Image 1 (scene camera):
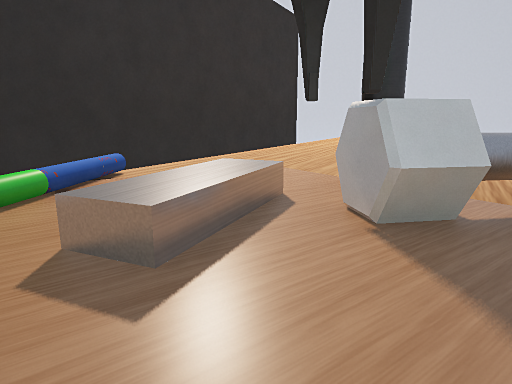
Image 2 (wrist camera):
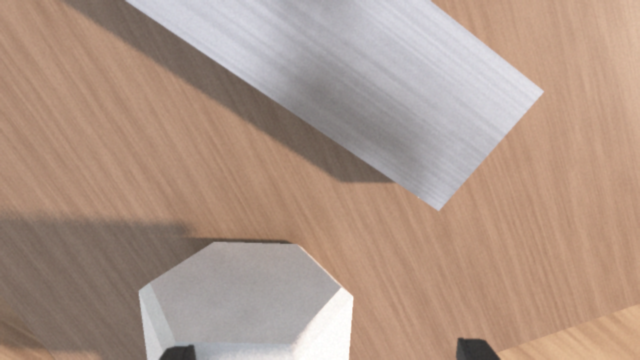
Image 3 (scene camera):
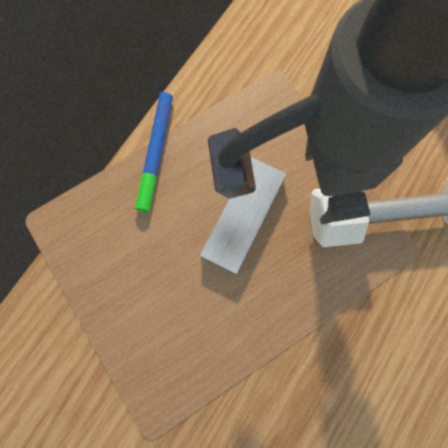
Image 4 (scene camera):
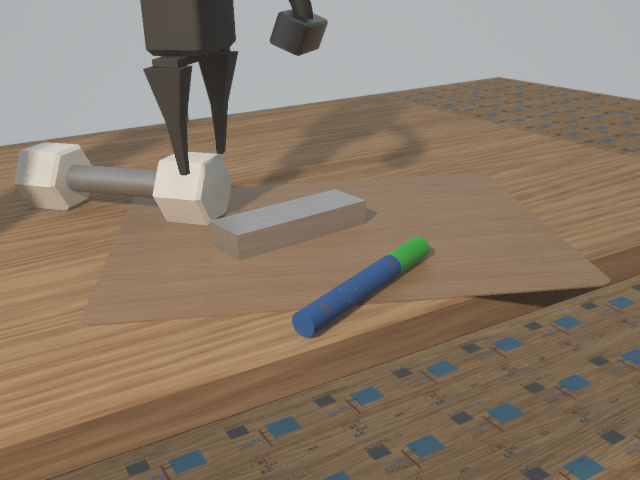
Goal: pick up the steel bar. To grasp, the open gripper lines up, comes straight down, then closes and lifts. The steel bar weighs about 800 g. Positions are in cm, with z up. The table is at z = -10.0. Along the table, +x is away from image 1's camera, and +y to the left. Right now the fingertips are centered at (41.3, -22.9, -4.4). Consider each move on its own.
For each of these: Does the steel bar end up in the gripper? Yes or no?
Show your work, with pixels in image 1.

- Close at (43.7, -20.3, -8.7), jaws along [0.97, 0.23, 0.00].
Open fingertips: (267, 167) and (296, 182)
Their height above the table: 1.3 cm
Way in: clear.
The fingers overlap it by 0.7 cm from their tips.
They meet a corner or a slope.
That's too steep for friction to hold.
Answer: No

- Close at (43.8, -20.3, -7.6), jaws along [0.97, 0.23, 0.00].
Open fingertips: (267, 151) and (297, 161)
Their height above the table: 2.4 cm
Way in: clear.
Between the pads: nothing. They close 0.4 cm short of it.
Answer: No
